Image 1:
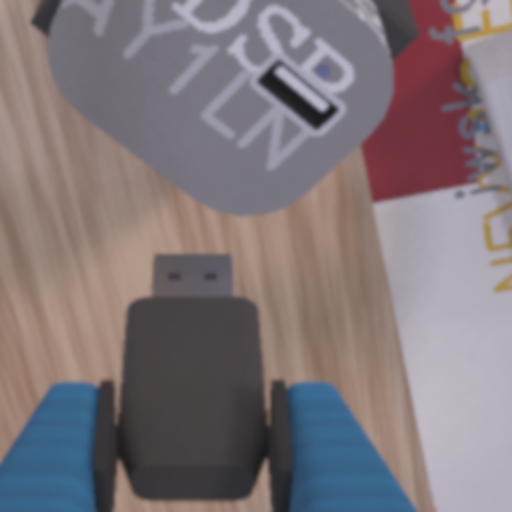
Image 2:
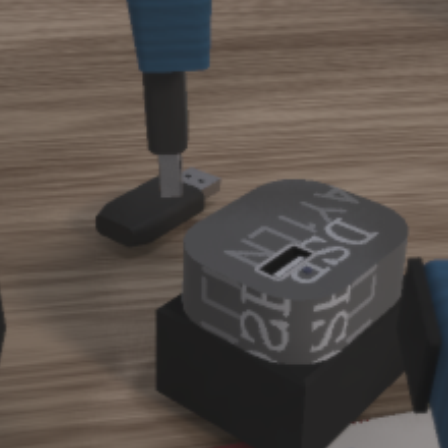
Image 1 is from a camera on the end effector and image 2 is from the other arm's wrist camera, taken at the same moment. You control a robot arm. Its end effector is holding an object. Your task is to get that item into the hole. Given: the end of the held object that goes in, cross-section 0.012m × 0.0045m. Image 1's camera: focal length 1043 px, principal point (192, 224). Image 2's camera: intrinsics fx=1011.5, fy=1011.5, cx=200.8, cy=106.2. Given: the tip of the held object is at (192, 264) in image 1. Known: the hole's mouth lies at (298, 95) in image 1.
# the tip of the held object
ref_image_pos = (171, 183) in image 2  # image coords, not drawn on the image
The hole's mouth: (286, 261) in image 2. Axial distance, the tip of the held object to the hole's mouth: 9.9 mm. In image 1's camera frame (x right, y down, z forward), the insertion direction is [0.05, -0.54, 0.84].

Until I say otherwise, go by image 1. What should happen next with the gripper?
Tilt the object's rear end 3° to the left and 4° nearer to the camera, pivoting on its tip. Roll it 40° clockwise, as seen from its rear end. Move the object 1.5 cm to the right and 2.4 cm nearer to the camera. Then guide it straight in.
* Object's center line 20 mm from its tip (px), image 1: (192, 355)
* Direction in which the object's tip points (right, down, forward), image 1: [0.00, -0.59, 0.81]
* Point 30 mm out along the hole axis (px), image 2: (294, 130)
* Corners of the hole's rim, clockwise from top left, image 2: (258, 269), (293, 245), (313, 253), (278, 278)
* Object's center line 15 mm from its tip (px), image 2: (167, 122)
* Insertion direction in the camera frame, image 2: [-0.02, 0.92, 0.40]
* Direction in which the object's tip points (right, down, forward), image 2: [0.04, 0.89, 0.45]
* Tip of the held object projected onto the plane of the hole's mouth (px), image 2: (171, 223)
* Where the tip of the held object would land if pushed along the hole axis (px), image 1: (195, 229)
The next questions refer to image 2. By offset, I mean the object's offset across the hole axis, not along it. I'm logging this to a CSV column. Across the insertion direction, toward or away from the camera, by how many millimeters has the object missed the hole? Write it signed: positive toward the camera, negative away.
-14
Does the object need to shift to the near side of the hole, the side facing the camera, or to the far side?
near
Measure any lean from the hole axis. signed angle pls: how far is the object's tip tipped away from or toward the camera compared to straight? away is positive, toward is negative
+3°
